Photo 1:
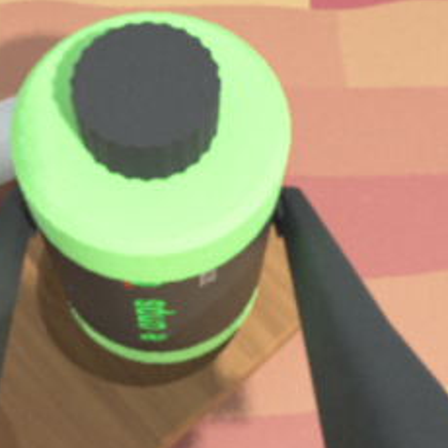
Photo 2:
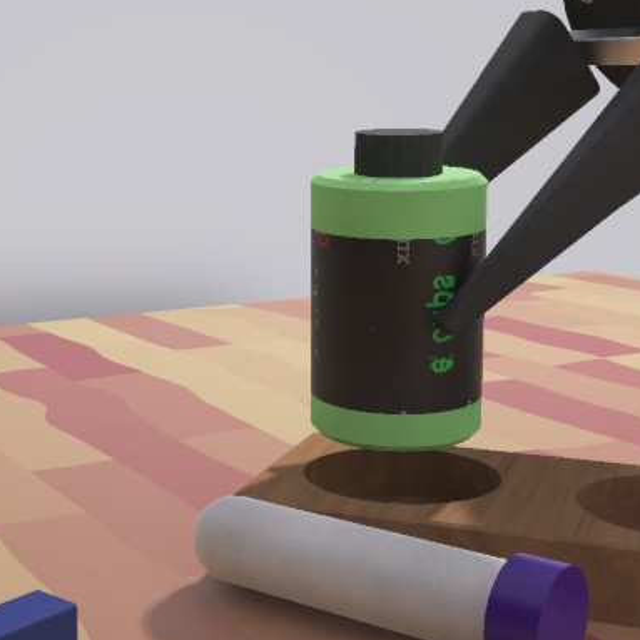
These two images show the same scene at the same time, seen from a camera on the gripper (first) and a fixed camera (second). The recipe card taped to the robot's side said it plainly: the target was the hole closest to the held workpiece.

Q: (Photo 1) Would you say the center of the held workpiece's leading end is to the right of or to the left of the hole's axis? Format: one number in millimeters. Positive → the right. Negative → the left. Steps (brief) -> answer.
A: Leading end at [161, 269], hole at [142, 282]
Gap along the axis ≈ 13.0 mm
Pushed straight in, it lands at [160, 285]
Its miss has a component of 18.7 px to the right
Scale that way ≈ 3.68 px/mm
Offset = 18.7 / 3.68 = 5.1 mm
=> 5.1

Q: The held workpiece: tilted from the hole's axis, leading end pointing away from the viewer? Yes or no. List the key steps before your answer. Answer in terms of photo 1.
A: Leading end at [161, 269]
50 mm back along its center line: [153, 184]
If it were straight, that would be at [162, 190]
The difference has a component of 6.2 px away from the viewer
At about 4.47 px/mm, that's 6.2 / 4.47 = 1.4 mm
Its rear end leans asin(1.4 / 50) = 2° that way, so its leading end points toward the viewer
=> No

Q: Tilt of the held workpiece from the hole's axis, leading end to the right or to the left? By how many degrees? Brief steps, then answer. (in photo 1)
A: Leading end at [161, 269]
50 mm back along its center line: [153, 184]
If it were straight, that would be at [162, 190]
The difference has a component of 8.4 px to the left
At about 4.91 px/mm, that's 8.4 / 4.91 = 1.7 mm
Its rear end leans asin(1.7 / 50) = 2° that way, so its leading end points to the right
=> 2° right
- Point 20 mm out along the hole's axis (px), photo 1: [140, 257]
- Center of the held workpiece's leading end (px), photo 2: [394, 427]
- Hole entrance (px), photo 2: [401, 473]
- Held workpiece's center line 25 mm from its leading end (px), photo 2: [395, 346]
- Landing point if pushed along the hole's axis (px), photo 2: [394, 469]
